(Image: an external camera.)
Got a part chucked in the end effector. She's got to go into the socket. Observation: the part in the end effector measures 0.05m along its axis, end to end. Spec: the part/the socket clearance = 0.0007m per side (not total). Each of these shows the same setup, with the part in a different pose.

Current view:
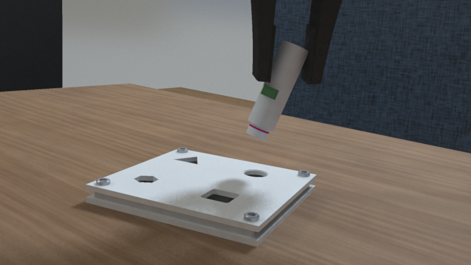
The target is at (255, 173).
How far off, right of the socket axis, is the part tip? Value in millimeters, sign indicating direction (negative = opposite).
-1.5

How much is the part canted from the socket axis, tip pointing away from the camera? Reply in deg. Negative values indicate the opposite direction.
-6

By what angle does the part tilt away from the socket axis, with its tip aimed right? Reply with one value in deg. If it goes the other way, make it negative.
-19

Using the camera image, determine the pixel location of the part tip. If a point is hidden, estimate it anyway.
(255, 136)

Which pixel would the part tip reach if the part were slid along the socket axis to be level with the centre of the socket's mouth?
(252, 174)

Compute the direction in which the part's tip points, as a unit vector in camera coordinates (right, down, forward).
[-0.40, 0.91, 0.11]

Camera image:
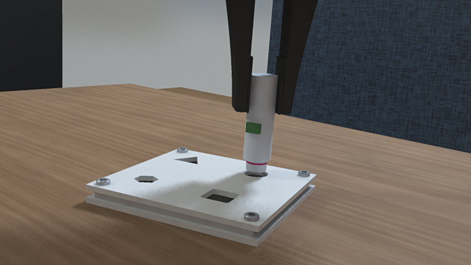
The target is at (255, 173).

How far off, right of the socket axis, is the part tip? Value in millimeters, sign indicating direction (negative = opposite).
0.0

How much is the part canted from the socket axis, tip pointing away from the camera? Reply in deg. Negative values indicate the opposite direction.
0

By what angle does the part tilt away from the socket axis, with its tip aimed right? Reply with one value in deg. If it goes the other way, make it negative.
0

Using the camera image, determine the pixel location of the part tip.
(255, 169)

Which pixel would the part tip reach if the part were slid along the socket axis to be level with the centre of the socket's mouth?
(255, 173)

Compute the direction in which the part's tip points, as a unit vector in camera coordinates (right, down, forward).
[-0.07, 0.97, 0.22]

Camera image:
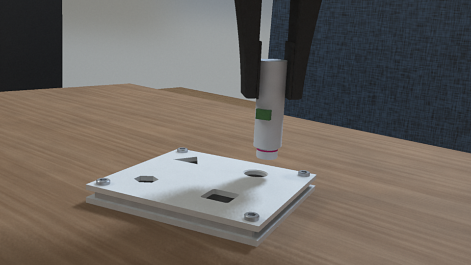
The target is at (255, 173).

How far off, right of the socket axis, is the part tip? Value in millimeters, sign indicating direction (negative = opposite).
+5.1

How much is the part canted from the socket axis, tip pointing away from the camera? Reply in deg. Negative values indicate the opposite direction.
0

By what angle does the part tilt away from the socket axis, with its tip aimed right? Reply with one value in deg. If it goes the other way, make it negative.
+1

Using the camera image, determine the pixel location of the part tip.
(266, 157)

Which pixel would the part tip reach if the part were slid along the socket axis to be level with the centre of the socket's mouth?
(265, 175)

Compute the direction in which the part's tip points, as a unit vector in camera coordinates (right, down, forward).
[-0.05, 0.97, 0.22]

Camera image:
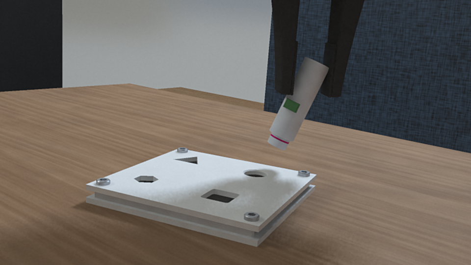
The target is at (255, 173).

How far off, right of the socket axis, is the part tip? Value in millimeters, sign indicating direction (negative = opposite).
+9.8

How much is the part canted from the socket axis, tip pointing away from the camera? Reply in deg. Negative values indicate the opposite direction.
-6

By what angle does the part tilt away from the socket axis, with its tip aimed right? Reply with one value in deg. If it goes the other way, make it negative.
-21

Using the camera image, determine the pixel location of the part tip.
(276, 145)

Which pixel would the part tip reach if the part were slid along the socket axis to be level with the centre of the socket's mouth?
(274, 167)

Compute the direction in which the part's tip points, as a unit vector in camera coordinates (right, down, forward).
[-0.43, 0.89, 0.14]

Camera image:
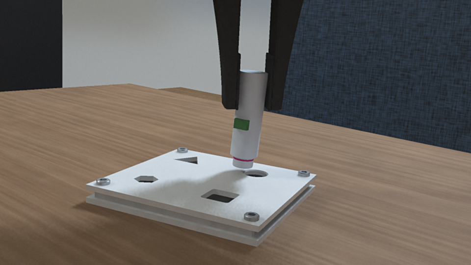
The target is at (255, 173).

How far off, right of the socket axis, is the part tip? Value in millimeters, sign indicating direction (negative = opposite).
-7.2

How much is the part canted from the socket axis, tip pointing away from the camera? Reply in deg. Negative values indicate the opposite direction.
0

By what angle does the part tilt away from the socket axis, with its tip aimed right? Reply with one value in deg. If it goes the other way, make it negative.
-3

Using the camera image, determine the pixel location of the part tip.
(242, 165)

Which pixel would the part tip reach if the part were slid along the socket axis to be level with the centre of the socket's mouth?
(242, 171)

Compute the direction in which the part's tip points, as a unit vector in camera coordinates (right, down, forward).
[-0.12, 0.97, 0.21]

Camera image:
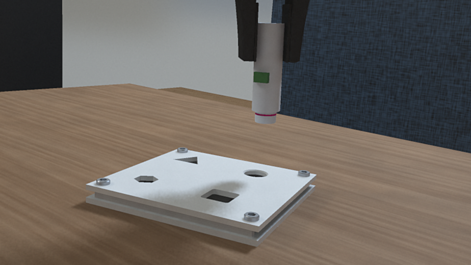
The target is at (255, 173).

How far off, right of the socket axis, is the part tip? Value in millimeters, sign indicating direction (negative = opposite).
+2.8

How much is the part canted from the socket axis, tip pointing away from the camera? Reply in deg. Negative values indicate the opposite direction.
0

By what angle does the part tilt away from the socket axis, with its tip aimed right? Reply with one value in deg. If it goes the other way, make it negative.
+2

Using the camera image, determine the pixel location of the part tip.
(265, 121)

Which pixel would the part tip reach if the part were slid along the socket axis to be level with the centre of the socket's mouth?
(260, 173)

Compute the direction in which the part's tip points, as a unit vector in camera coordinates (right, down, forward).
[-0.03, 0.97, 0.22]

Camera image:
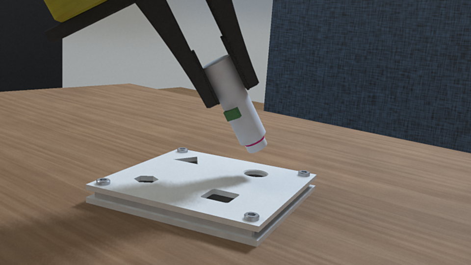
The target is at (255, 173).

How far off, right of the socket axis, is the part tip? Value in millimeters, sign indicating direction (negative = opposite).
+0.1

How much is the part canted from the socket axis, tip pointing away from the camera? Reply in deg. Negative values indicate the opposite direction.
+6

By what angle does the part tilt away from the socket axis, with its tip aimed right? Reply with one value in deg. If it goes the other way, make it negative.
+29

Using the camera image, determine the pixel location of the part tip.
(257, 148)

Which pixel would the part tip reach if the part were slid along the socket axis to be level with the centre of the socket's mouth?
(255, 173)

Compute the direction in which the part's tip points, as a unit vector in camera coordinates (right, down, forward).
[0.43, 0.87, 0.26]

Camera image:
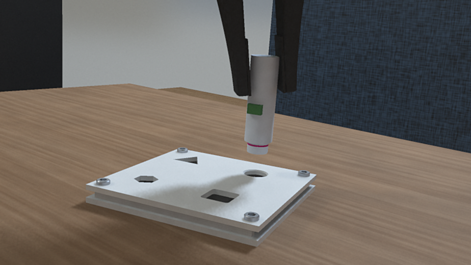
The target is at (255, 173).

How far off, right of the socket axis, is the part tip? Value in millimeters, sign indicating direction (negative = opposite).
-0.1

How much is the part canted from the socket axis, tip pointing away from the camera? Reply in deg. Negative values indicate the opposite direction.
0

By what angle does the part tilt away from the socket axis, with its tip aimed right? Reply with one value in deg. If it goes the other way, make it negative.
0

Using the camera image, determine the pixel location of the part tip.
(257, 152)

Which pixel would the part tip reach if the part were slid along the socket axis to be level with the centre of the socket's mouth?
(255, 173)

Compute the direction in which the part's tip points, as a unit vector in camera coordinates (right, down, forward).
[-0.07, 0.97, 0.21]
